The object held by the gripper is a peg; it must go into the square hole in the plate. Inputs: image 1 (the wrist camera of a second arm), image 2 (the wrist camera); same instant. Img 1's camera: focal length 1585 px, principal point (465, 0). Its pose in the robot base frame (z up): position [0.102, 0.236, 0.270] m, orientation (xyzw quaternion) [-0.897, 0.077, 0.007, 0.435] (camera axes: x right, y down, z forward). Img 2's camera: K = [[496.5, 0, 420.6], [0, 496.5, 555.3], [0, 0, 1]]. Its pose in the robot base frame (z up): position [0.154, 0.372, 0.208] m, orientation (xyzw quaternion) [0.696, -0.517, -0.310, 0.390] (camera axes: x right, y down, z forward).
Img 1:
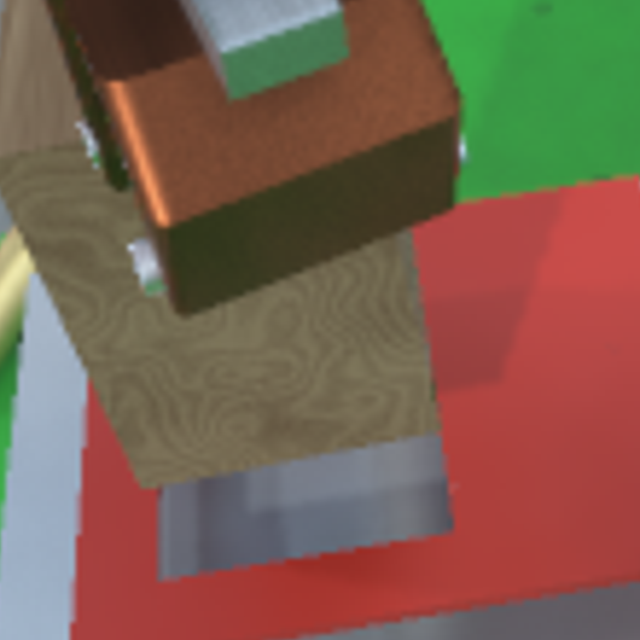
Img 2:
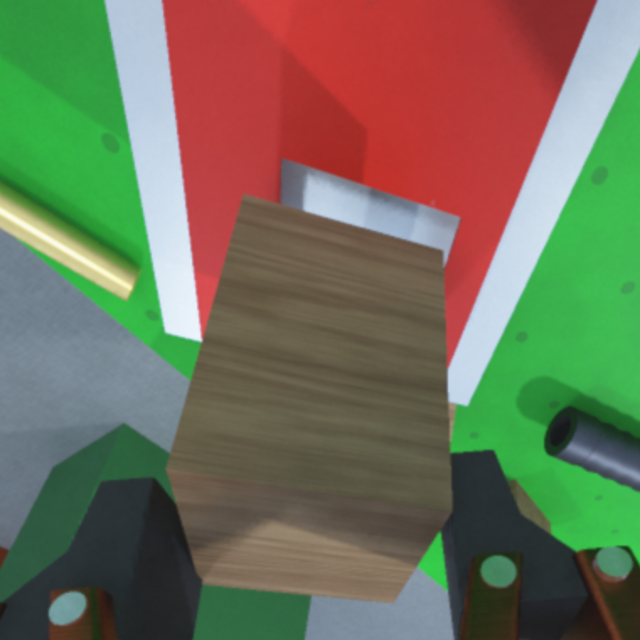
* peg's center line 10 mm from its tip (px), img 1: (268, 290)
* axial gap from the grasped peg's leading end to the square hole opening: 15 mm
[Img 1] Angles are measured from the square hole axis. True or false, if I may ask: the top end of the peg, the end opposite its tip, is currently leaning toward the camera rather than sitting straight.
True
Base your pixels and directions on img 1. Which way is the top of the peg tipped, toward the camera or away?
toward
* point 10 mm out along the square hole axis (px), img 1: (287, 386)
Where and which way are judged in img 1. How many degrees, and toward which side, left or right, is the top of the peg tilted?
3 degrees, left
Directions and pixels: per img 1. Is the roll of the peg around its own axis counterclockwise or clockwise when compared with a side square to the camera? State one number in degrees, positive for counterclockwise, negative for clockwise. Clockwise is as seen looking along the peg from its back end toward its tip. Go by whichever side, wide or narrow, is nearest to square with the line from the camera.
-11
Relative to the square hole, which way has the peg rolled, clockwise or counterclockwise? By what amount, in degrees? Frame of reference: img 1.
0°
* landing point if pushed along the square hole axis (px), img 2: (343, 269)
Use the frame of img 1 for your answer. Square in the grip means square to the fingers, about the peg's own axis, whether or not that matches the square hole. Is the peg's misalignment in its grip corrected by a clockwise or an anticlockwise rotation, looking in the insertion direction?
Anticlockwise
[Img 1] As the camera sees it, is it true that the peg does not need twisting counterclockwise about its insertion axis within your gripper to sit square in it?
No
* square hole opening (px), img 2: (359, 276)
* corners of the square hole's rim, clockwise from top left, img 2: (280, 157), (462, 217), (415, 360), (274, 324)
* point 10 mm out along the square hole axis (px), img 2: (355, 301)
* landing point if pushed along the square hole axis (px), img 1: (300, 409)
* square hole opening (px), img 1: (298, 432)
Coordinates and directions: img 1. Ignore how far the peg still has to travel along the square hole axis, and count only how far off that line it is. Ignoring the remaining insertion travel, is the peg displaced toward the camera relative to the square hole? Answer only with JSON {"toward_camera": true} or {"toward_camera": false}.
{"toward_camera": false}
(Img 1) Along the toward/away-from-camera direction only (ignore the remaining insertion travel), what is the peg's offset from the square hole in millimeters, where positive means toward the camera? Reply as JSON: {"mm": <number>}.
{"mm": -4}
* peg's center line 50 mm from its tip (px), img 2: (314, 501)
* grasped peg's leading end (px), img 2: (335, 309)
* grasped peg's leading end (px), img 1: (284, 338)
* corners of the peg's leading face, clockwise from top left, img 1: (145, 256), (408, 205), (442, 431), (142, 490)
